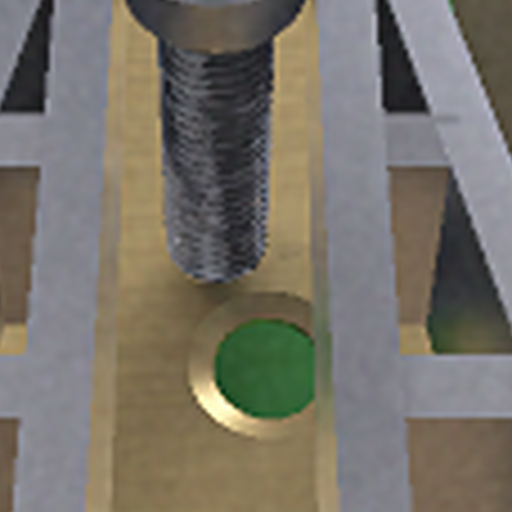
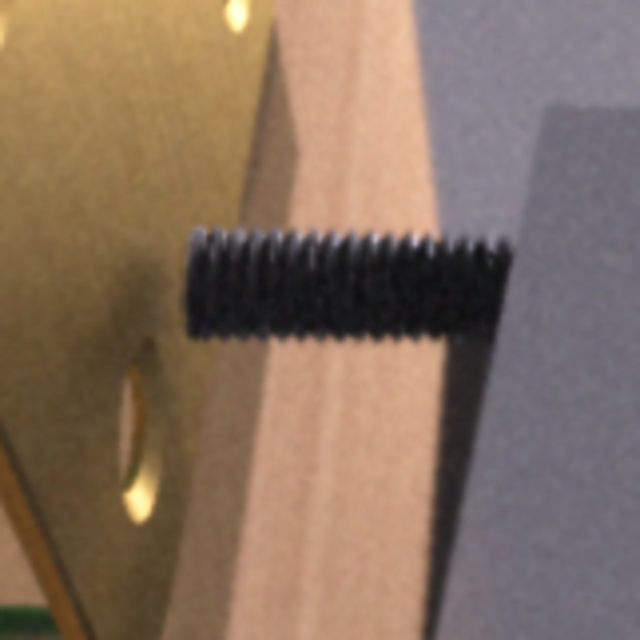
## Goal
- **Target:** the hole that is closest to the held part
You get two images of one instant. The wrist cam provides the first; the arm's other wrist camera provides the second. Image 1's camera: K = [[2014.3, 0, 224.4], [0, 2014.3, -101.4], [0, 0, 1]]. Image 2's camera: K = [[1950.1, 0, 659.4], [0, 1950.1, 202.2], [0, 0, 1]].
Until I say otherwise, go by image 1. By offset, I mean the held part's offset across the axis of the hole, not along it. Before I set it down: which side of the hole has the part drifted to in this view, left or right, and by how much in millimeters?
Left, 4 millimeters
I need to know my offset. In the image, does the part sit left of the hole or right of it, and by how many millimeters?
Left of it, 4 mm
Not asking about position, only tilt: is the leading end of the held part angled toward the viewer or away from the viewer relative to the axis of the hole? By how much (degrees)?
0°
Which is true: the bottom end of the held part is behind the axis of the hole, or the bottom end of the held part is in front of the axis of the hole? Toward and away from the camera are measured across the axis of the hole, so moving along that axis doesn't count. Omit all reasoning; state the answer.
behind
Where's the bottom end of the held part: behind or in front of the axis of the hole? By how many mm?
9 mm behind
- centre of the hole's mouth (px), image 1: (268, 362)
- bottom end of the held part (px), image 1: (216, 241)
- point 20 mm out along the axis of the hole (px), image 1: (273, 218)
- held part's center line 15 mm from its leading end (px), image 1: (216, 129)
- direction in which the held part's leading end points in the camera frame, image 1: [0.00, 0.66, 0.75]
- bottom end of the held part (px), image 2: (190, 283)
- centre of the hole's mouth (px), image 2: (143, 428)
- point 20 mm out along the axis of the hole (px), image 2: (449, 433)
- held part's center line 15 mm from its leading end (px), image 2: (415, 287)
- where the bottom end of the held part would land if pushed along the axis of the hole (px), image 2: (157, 283)
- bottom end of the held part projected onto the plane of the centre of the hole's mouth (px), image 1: (217, 256)
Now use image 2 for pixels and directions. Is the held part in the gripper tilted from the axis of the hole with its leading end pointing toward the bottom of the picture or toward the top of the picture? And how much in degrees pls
0°
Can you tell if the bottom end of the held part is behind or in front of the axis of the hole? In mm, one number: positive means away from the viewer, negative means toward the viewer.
2
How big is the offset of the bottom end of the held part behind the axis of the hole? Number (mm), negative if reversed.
2
